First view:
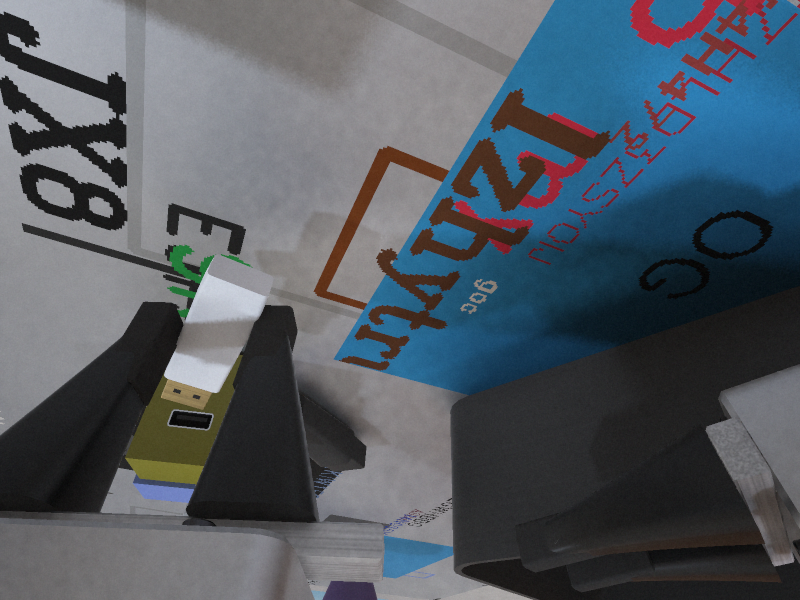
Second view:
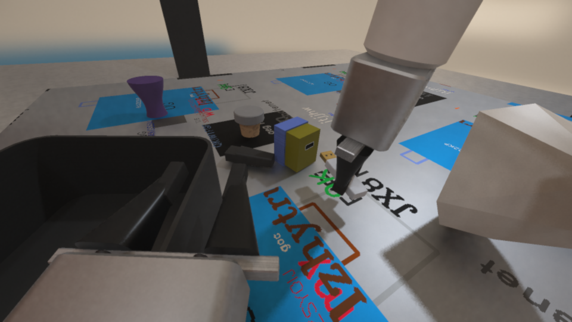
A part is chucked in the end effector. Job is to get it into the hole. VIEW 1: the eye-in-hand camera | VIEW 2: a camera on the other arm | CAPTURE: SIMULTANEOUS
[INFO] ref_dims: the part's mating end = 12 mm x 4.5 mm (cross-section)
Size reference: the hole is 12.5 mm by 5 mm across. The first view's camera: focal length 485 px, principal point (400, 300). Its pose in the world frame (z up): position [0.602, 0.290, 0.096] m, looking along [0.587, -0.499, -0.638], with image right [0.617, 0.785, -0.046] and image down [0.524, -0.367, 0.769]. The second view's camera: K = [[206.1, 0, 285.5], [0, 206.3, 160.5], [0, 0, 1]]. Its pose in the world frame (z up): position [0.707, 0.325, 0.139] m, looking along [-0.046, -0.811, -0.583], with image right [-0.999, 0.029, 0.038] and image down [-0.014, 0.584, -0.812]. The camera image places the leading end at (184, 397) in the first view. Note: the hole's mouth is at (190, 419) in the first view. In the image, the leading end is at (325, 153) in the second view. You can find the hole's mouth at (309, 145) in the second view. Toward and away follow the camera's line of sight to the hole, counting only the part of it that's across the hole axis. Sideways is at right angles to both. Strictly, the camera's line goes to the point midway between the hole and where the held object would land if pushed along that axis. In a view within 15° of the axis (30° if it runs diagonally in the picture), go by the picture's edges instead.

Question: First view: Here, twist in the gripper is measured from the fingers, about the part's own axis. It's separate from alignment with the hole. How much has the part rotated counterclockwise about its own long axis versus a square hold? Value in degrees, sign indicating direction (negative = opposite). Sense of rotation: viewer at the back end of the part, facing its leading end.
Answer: 2
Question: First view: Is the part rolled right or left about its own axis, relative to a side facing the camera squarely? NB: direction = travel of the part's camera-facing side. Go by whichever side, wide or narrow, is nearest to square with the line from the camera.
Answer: right
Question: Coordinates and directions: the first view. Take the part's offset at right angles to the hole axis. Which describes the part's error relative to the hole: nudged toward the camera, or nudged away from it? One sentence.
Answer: It's nudged toward the camera.
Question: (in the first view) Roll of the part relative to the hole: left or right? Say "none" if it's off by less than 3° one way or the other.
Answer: none
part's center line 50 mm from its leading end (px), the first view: (237, 285)
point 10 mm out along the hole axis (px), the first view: (185, 405)
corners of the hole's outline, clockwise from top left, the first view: (173, 410), (212, 415), (208, 429), (168, 424)
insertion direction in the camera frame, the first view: [-0.17, 0.62, 0.76]
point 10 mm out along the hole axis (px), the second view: (317, 149)
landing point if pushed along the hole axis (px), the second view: (308, 144)
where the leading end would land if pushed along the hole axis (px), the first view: (196, 429)
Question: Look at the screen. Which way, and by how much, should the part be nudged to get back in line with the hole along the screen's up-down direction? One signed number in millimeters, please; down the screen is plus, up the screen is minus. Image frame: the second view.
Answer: +0.8 mm
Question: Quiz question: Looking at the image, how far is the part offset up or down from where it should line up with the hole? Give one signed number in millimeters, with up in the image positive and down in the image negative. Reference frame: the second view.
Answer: +0.8 mm
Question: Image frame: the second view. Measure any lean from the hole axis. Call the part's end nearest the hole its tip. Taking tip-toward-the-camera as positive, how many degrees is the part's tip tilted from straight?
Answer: -12 degrees
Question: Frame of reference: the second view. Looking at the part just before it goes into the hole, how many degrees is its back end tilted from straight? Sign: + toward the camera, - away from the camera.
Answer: +12°
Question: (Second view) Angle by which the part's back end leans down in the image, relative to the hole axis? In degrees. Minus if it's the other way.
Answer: 18
